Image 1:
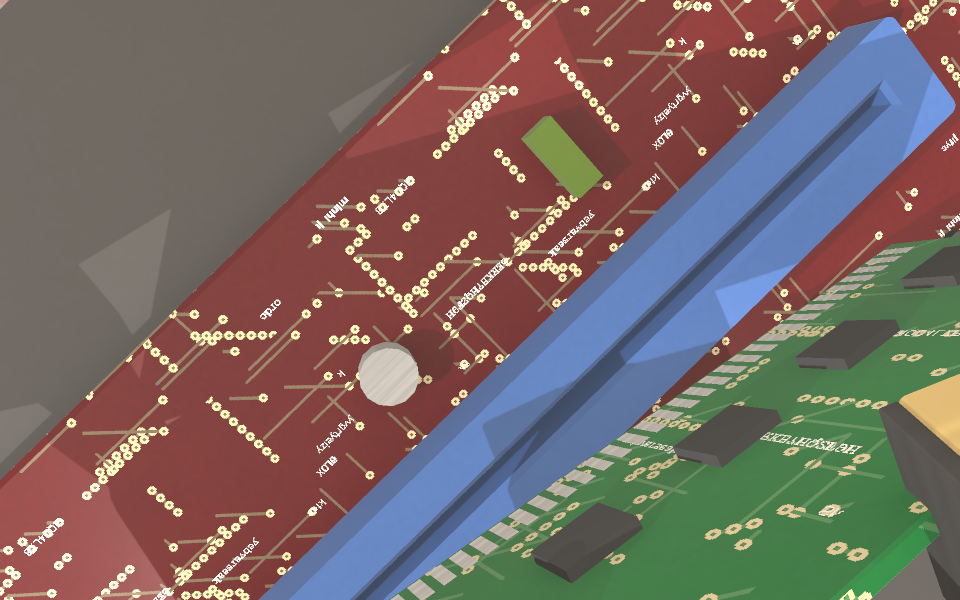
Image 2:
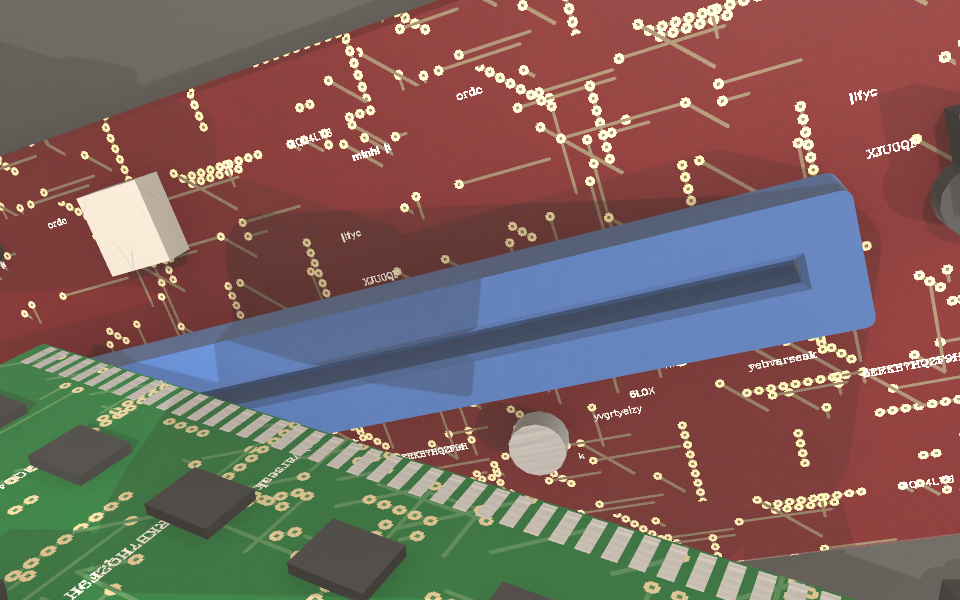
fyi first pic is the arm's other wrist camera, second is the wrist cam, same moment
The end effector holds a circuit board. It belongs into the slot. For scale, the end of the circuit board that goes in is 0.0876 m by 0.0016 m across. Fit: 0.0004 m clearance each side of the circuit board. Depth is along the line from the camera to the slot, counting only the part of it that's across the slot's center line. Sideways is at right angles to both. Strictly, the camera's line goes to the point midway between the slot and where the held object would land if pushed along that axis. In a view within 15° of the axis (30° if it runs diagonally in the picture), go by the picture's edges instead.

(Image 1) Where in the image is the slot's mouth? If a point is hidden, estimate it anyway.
(589, 387)
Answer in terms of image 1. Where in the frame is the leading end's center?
(572, 479)
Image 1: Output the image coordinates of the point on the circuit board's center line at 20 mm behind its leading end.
(725, 528)
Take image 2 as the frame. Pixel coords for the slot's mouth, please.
(360, 369)
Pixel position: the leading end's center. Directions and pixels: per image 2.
(379, 455)
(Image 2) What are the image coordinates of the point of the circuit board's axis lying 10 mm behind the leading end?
(303, 525)
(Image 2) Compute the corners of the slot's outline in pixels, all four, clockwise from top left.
(38, 430), (780, 264), (786, 288), (47, 447)
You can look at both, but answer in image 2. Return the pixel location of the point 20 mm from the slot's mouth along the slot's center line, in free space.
(280, 472)
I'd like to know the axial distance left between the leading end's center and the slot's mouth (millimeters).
16
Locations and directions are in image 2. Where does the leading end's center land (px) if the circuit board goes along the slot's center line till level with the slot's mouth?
(427, 373)
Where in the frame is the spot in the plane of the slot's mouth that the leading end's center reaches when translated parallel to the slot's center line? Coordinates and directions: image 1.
(529, 421)
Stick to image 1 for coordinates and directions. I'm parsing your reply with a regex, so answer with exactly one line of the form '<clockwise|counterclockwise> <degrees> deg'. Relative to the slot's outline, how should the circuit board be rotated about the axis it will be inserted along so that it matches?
counterclockwise 18 deg
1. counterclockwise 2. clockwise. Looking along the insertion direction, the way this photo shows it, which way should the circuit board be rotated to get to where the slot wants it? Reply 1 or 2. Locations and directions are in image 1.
1
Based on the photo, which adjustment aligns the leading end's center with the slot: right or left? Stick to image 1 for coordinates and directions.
right
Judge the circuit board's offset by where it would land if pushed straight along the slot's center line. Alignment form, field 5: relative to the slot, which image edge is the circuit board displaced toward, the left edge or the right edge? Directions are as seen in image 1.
Left edge
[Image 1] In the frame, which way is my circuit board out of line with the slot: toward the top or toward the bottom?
bottom
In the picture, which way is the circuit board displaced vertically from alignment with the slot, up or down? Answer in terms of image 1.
Down
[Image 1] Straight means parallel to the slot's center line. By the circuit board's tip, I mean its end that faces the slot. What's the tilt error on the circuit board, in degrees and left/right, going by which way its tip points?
13° left
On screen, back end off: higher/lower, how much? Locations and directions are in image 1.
Higher, 11°
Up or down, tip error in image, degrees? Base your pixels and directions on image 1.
Down 11°
